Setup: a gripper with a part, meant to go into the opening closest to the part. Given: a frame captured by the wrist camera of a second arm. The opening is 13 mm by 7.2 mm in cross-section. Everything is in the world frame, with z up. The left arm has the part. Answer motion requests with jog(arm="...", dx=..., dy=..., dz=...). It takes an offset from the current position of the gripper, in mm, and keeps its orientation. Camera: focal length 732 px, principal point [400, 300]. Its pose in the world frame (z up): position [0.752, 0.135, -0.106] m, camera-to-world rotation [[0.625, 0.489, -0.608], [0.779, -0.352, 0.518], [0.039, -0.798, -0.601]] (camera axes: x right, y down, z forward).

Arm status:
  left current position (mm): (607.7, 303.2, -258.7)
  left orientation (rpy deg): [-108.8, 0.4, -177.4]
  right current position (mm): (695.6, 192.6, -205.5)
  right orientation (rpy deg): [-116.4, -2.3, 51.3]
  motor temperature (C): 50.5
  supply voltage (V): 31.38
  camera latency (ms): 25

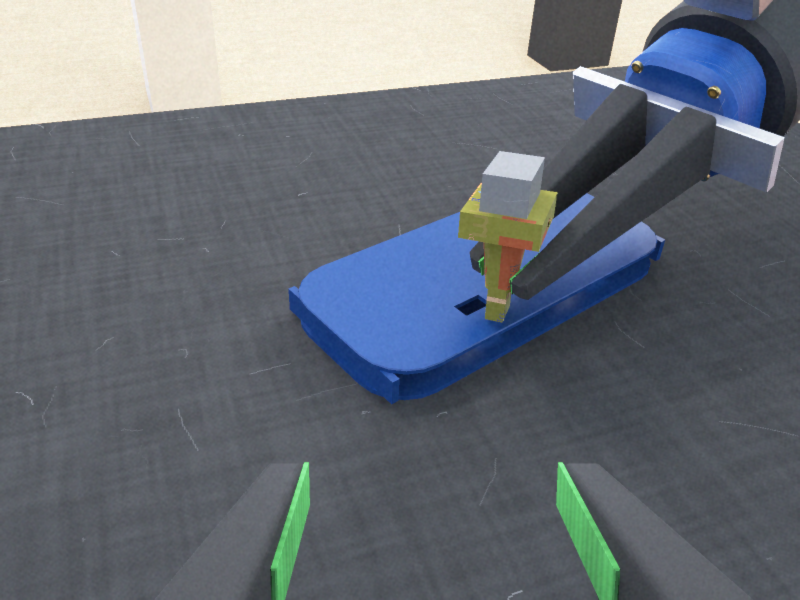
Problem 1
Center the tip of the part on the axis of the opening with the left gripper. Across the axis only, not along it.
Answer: jog(arm="left", dx=-10.2, dy=-3.1, dz=0.0)
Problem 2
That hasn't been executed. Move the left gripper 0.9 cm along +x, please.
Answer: jog(arm="left", dx=9.0, dy=0.0, dz=0.0)
